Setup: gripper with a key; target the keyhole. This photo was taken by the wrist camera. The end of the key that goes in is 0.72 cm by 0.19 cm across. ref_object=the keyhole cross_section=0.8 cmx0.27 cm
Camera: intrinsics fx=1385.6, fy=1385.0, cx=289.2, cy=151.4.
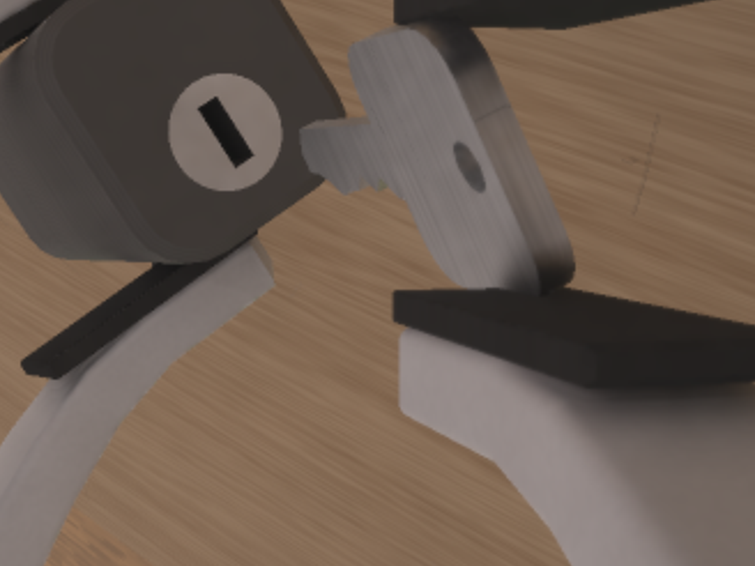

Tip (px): (314, 158)
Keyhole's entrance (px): (225, 132)
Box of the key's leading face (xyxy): [301, 144, 327, 172]
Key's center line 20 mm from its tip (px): (378, 158)
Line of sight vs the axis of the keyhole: 17°
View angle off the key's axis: 16°
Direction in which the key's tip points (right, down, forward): [-0.26, 0.00, 0.97]
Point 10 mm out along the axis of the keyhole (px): (253, 124)
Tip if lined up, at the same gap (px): (277, 117)
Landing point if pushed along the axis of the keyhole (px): (258, 168)

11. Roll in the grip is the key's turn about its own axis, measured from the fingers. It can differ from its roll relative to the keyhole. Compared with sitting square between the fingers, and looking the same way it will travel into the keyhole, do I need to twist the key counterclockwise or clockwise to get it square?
clockwise

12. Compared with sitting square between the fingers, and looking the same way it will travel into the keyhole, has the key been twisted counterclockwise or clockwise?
counterclockwise

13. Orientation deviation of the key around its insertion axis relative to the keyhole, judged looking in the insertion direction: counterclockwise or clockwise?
clockwise

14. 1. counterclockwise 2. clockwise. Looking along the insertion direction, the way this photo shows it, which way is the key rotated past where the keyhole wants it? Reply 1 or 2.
2

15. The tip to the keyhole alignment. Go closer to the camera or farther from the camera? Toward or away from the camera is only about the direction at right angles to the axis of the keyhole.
Closer

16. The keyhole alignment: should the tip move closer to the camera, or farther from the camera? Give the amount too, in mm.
3 mm closer

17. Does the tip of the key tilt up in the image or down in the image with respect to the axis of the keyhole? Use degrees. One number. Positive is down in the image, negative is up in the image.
-3

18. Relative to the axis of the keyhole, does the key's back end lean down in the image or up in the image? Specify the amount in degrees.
3° down

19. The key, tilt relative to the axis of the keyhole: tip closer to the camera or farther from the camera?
Farther

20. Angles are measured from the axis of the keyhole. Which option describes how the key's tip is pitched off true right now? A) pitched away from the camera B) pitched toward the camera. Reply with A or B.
A
